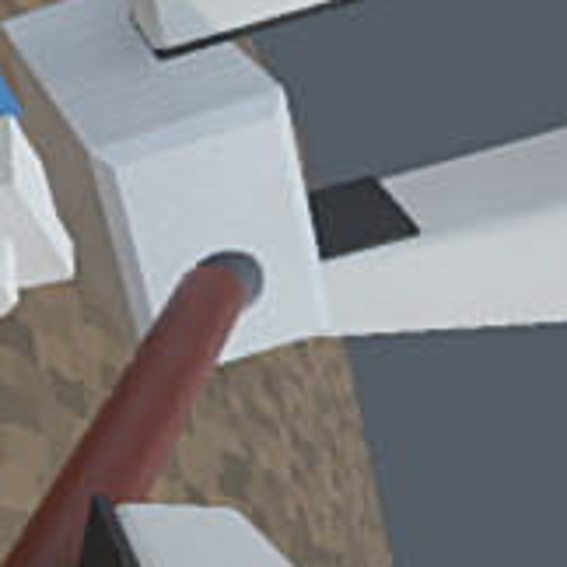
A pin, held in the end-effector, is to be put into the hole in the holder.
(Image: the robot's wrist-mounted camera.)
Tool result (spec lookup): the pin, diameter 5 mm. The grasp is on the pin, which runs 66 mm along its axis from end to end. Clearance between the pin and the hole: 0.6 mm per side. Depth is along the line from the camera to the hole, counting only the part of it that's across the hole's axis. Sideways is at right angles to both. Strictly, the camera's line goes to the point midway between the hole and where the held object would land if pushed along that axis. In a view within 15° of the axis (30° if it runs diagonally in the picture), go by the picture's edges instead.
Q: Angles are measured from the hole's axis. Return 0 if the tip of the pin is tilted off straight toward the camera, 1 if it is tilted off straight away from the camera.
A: 1

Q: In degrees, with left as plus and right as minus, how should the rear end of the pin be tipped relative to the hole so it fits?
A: -21°

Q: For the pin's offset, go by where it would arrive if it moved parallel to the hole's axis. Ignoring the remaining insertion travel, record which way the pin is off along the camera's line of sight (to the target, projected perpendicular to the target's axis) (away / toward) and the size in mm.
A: Toward, 8.1 mm

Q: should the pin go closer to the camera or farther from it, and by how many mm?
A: farther from the camera, 8.1 mm

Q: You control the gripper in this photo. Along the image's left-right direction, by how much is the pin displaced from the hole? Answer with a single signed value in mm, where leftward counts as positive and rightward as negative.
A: +1.4 mm
